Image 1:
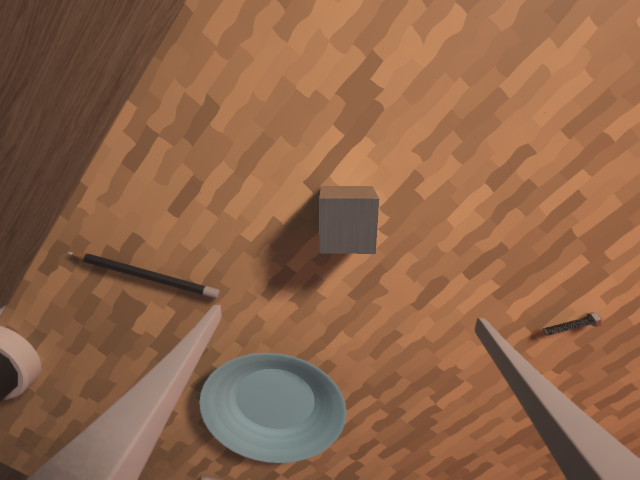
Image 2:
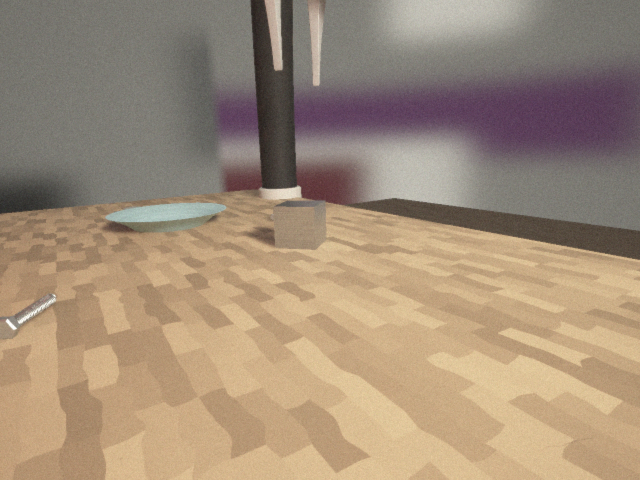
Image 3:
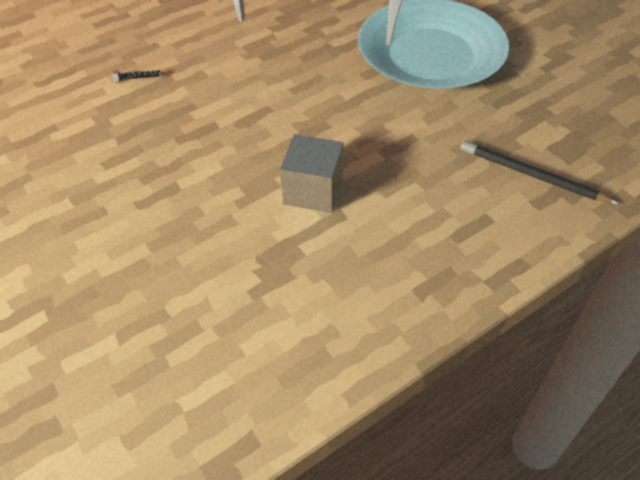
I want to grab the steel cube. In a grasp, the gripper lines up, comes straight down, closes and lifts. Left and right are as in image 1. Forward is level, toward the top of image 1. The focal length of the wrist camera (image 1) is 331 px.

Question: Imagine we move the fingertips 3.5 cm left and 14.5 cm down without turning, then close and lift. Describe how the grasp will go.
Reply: A finger hits the steel cube on the way in.
